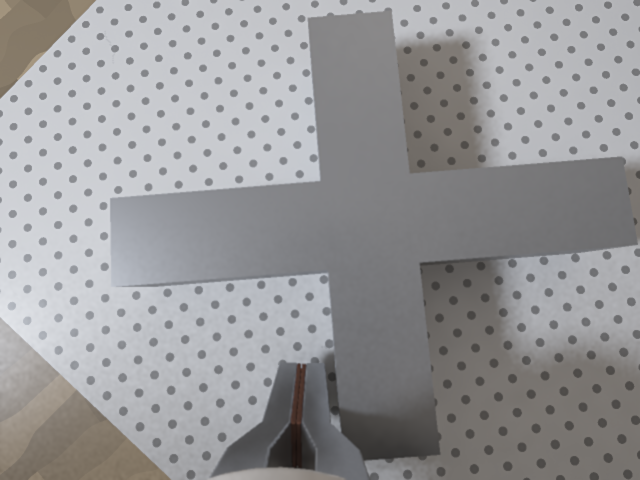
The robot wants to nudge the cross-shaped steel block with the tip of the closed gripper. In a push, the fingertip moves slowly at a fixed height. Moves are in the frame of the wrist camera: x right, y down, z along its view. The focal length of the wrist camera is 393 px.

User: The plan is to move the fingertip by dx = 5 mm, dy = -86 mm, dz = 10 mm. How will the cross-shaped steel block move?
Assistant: It slides, and turns clockwise by about 25° (seen from above).

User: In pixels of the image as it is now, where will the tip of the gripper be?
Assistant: (317, 138)
